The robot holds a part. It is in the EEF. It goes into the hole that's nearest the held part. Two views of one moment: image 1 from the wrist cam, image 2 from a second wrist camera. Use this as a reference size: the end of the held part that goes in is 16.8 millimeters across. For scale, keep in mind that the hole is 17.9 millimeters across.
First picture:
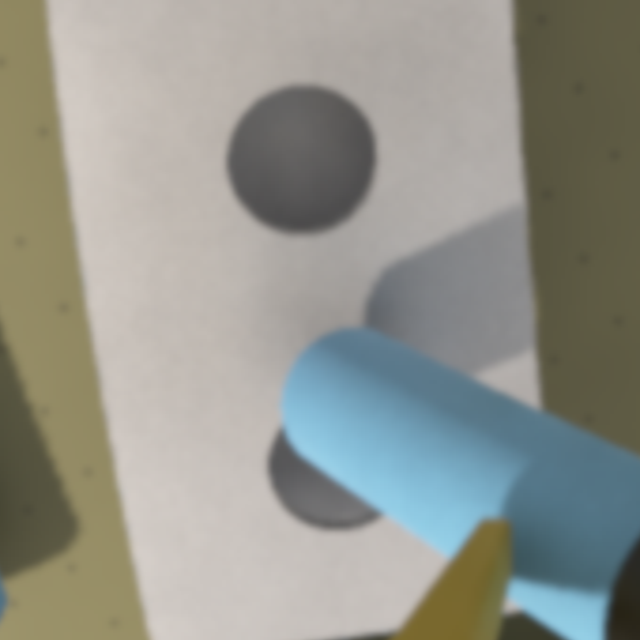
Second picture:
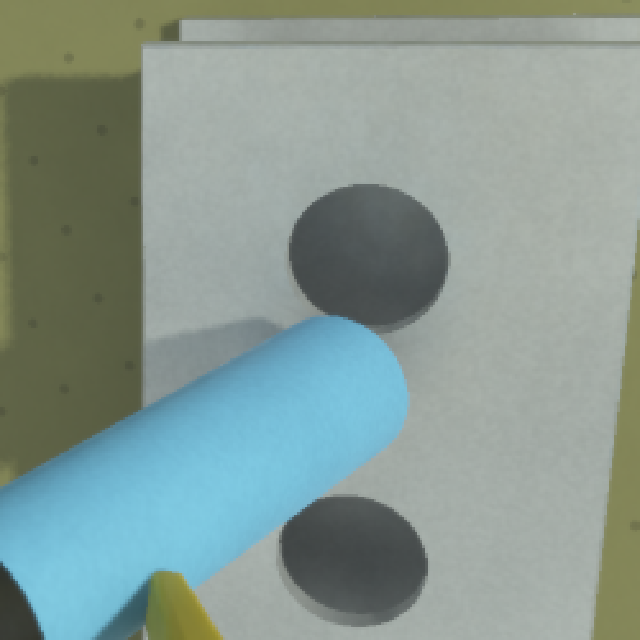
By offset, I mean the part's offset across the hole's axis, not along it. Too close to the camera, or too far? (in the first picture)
Too close.

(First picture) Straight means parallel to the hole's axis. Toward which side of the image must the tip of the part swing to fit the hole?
Right

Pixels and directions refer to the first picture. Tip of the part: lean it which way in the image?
Right
